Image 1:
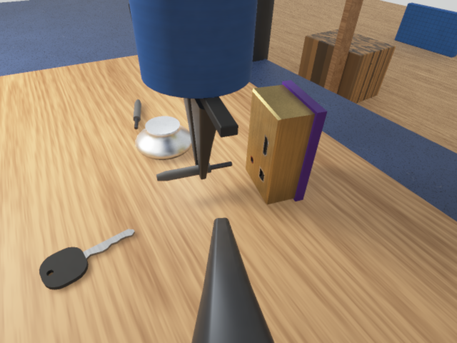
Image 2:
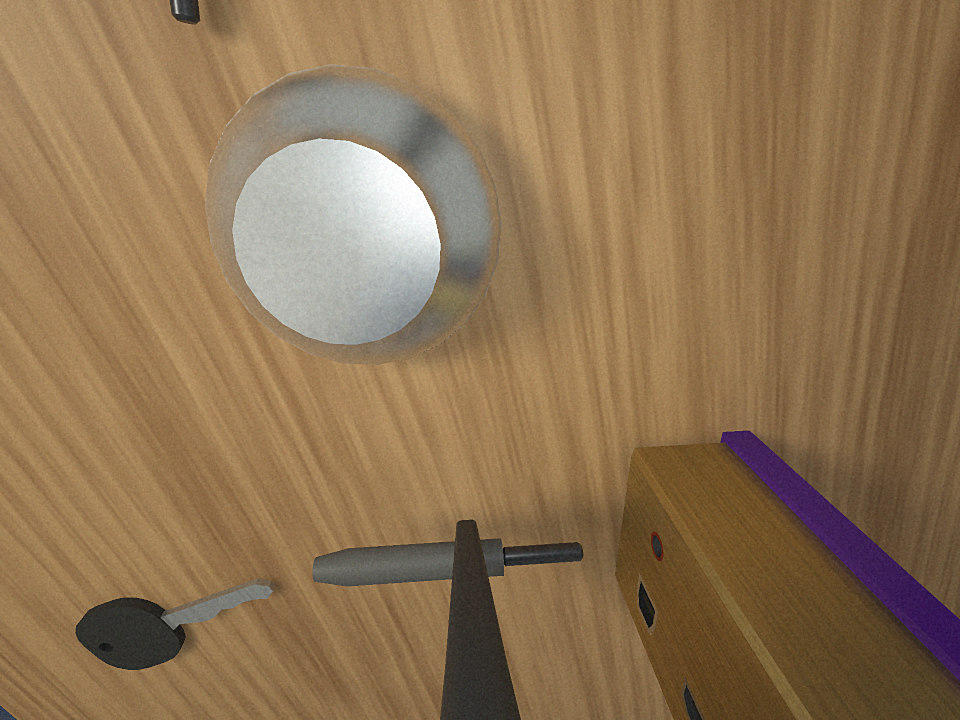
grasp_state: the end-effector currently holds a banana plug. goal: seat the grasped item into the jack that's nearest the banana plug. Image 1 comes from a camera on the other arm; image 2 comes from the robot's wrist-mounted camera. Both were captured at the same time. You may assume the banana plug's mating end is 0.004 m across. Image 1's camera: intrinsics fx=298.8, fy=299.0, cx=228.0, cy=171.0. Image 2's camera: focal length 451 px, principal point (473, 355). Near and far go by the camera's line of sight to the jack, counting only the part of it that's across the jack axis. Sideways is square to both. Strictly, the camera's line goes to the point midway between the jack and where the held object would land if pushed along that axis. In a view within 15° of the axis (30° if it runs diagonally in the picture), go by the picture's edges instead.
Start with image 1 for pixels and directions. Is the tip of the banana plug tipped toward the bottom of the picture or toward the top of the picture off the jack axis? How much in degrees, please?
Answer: 0 deg
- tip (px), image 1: (231, 163)
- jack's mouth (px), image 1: (252, 159)
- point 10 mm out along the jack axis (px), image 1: (240, 161)
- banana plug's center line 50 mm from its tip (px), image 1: (169, 175)
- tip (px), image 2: (581, 551)
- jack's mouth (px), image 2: (657, 546)
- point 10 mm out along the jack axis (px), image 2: (613, 549)
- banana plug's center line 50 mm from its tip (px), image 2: (358, 566)
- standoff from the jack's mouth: 17.3 mm
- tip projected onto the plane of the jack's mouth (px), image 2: (656, 546)
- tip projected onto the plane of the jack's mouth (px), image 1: (252, 159)
